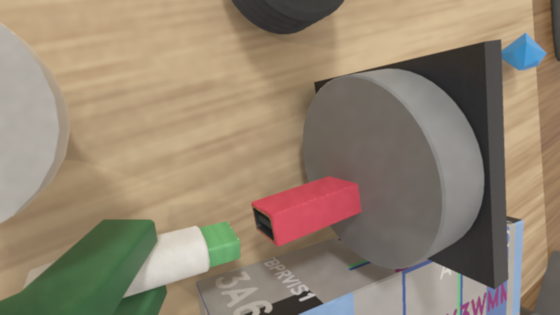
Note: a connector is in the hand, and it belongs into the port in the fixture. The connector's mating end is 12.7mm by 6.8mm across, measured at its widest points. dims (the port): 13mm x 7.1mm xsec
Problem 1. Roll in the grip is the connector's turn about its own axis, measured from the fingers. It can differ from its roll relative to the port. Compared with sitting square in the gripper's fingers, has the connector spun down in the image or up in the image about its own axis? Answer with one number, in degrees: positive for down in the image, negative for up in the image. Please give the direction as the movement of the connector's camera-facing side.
0
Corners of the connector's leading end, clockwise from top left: [226, 219], [240, 240], [240, 259], [227, 237]
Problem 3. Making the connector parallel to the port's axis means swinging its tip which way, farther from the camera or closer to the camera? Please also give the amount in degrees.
Closer, 4 deg
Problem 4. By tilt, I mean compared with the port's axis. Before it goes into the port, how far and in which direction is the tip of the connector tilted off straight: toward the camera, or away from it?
4° away from the camera
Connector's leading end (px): [233, 238]
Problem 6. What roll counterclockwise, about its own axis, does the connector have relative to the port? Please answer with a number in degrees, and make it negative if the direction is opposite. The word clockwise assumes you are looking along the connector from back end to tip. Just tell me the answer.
-13
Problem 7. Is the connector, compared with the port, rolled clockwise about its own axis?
Yes
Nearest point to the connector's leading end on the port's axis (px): [240, 231]
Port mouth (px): [263, 223]
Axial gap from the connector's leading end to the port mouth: 7.1 mm
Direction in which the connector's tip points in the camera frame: [0.88, -0.14, 0.45]
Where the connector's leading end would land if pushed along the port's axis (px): [253, 231]
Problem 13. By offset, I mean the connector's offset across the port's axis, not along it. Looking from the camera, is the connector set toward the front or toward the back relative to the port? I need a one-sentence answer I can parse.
It is set toward the back.
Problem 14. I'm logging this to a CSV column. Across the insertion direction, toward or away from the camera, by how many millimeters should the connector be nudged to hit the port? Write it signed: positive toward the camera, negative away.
12.1
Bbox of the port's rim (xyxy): [252, 206, 275, 242]
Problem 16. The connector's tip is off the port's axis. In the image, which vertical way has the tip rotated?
Down
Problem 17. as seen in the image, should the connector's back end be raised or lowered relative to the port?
it should be lowered.
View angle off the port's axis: 72 deg
